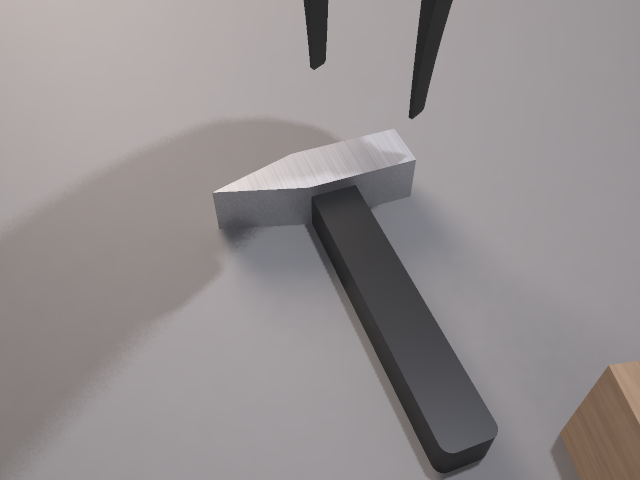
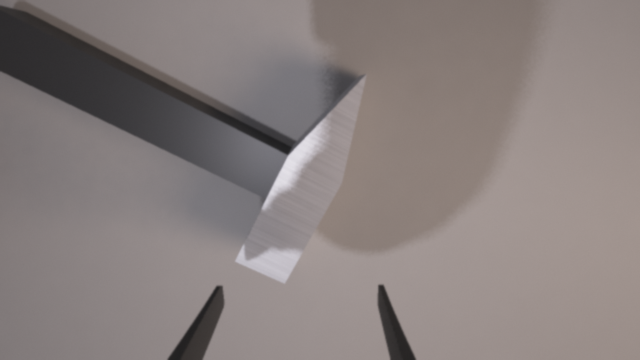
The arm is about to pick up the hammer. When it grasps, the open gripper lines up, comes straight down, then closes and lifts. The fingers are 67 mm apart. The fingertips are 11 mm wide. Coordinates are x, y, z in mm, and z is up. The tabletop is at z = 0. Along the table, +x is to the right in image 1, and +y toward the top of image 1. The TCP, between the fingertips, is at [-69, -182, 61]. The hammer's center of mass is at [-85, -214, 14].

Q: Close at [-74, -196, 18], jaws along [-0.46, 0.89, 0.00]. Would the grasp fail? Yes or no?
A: No
